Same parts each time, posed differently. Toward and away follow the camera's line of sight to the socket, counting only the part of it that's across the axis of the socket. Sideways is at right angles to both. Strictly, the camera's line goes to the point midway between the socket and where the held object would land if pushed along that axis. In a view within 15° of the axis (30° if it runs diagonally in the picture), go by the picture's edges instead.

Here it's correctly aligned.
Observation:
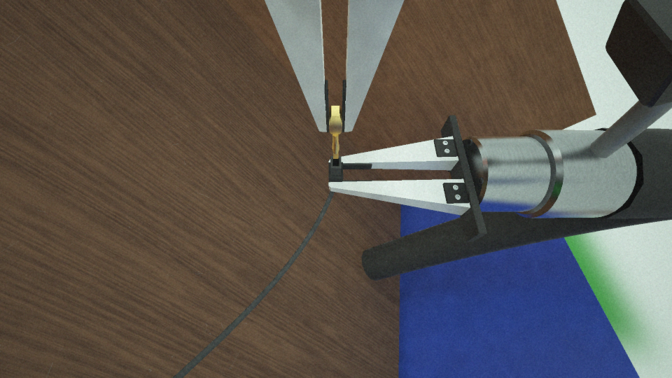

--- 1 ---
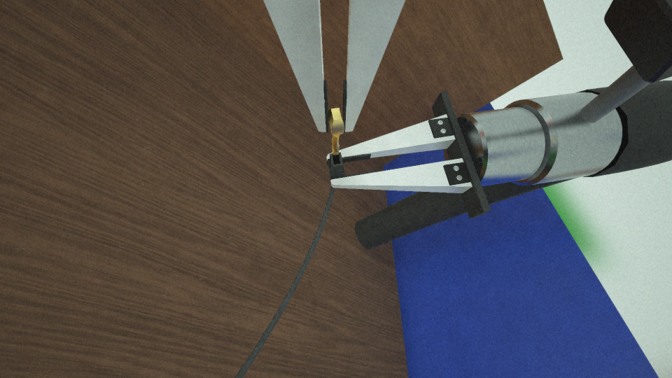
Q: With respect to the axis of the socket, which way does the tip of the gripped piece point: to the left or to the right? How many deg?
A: 0°
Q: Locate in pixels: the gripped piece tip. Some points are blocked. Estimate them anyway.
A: [335, 151]
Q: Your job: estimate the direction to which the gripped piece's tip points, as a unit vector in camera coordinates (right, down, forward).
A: [-0.02, 0.33, 0.94]

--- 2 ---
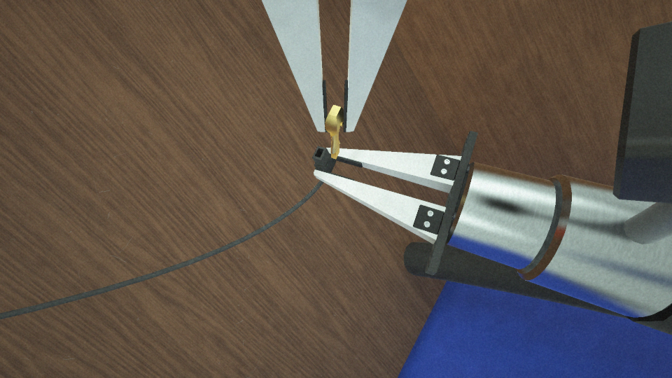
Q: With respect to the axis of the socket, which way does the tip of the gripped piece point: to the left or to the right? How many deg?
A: 14° left
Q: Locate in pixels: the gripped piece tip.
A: [335, 155]
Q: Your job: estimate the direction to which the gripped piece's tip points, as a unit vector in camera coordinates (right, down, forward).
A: [0.00, 0.44, 0.90]

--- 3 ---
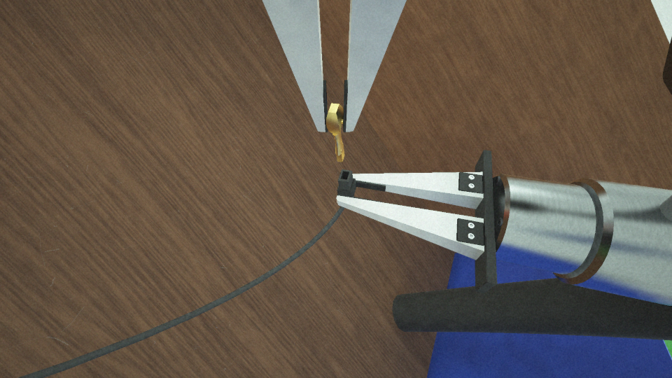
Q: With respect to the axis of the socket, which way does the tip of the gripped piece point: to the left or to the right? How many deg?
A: 0°
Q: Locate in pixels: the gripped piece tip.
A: [341, 158]
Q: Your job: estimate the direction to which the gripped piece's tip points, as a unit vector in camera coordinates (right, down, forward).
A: [0.11, 0.54, 0.84]

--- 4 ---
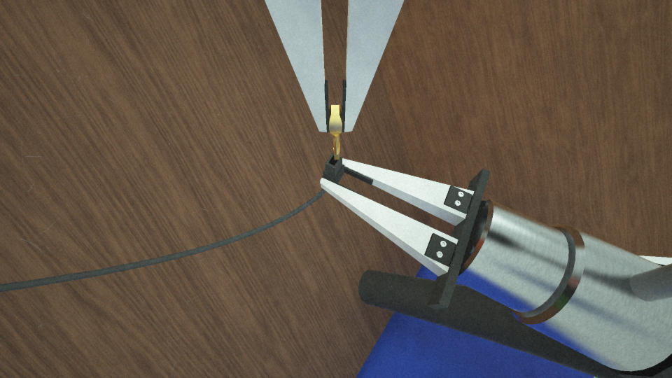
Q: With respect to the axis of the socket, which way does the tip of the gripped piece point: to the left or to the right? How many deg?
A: 2° right
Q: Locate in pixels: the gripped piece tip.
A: [336, 156]
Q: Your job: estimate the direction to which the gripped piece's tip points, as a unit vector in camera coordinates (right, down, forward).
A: [0.02, 0.48, 0.88]
